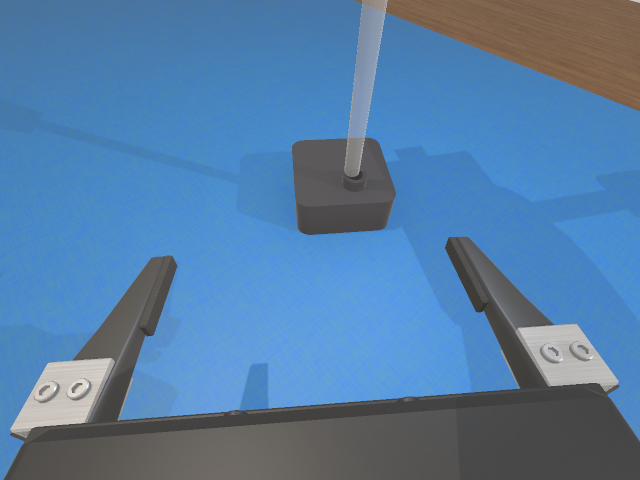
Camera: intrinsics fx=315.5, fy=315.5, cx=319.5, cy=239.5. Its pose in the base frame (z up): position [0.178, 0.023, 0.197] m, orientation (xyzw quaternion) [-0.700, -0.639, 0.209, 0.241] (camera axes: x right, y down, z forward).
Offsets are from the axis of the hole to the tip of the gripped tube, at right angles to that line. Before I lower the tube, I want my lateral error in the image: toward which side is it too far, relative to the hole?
The left.
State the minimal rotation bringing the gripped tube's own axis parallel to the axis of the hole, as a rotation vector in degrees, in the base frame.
[-1, -5, 0]
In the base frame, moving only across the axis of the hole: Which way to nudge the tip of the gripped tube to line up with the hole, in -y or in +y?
+y
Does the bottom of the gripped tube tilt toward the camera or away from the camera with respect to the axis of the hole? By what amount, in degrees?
5 deg away
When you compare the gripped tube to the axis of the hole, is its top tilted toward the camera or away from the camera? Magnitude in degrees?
5 deg toward
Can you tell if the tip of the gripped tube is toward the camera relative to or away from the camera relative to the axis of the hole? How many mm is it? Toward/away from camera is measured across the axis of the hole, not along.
0.9 mm toward
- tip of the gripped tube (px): [351, 171]
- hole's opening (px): [355, 174]
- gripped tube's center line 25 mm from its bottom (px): [355, 144]
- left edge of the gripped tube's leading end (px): [344, 170]
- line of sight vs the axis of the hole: 49 deg
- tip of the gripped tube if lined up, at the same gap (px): [355, 171]
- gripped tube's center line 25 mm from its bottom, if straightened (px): [355, 142]
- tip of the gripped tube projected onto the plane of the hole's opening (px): [351, 174]
